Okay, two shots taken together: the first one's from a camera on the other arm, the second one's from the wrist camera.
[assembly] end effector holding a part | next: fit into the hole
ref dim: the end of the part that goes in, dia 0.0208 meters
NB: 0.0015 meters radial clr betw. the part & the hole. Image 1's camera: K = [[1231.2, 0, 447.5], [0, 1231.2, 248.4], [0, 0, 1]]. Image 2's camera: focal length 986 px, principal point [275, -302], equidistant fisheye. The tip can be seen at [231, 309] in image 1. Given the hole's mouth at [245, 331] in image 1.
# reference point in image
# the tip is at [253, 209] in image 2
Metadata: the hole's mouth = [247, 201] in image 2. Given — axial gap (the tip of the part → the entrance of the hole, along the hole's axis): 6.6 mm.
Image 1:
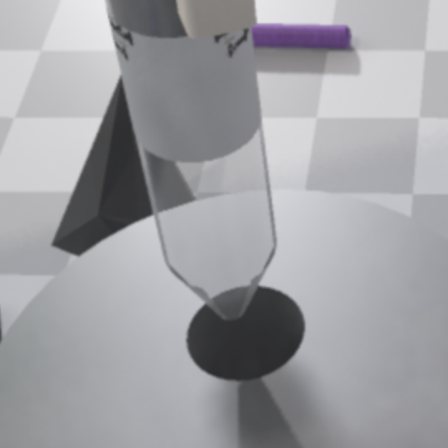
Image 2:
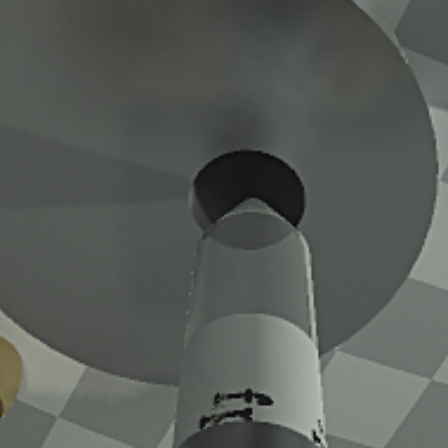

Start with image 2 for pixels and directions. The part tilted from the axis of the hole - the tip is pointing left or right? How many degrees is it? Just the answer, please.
0 degrees
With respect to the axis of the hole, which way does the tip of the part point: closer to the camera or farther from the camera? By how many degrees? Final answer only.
Closer, 4 degrees
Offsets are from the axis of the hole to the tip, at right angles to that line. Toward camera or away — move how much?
1.5 mm away from the camera.
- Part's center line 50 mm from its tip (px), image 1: [197, 118]
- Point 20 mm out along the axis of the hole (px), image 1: [228, 267]
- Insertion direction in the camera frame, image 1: [0.04, 0.65, 0.76]
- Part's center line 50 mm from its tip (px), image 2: [250, 364]
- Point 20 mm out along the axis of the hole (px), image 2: [246, 246]
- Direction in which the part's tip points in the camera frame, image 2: [-0.01, -0.01, 1.00]
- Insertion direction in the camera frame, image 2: [-0.02, 0.05, 1.00]
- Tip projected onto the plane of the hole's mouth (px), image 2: [253, 195]
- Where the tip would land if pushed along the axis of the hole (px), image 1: [237, 330]
